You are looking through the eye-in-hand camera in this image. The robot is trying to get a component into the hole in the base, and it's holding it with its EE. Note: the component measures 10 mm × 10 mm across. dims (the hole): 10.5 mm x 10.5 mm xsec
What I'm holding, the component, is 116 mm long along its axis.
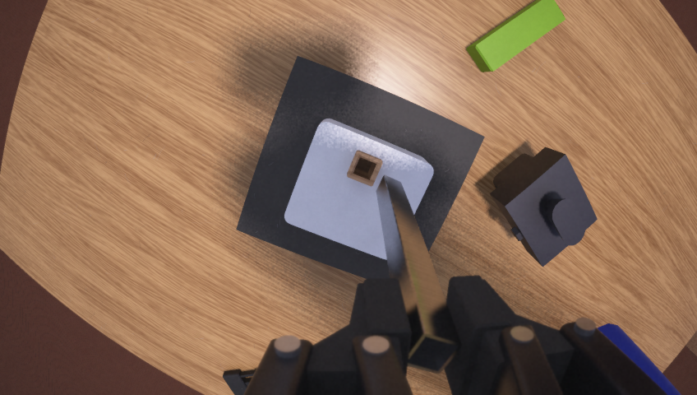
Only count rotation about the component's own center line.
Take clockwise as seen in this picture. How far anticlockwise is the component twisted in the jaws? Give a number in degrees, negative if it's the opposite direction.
-24
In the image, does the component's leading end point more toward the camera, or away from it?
away
